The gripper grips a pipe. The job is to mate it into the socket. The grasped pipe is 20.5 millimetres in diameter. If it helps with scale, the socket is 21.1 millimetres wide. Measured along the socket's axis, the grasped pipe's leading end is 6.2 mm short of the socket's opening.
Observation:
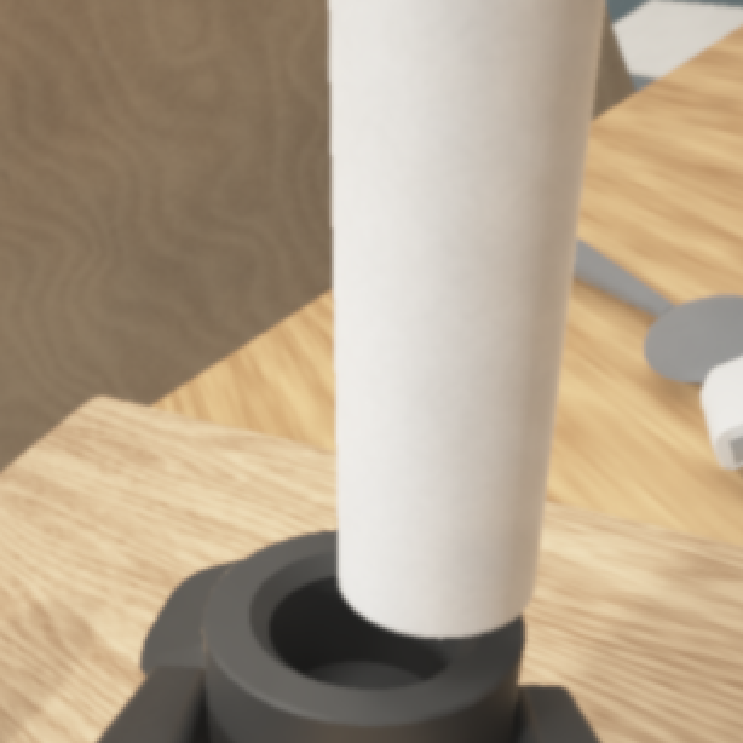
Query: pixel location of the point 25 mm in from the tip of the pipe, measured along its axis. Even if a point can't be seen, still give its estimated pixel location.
(449, 347)
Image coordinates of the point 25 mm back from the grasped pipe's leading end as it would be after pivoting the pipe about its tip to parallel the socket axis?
(459, 348)
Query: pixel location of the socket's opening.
(366, 614)
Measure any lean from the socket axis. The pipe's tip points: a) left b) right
b
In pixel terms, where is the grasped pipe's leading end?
(437, 577)
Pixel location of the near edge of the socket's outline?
(359, 676)
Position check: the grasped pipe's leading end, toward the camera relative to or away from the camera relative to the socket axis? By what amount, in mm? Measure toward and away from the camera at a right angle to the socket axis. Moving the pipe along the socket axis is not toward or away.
Toward, 0.9 mm
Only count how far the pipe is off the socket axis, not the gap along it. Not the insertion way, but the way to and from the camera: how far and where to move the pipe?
0.9 mm farther from the camera
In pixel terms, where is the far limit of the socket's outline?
(372, 559)
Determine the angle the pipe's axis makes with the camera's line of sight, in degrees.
56°
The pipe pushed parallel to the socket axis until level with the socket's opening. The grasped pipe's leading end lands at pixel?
(433, 624)
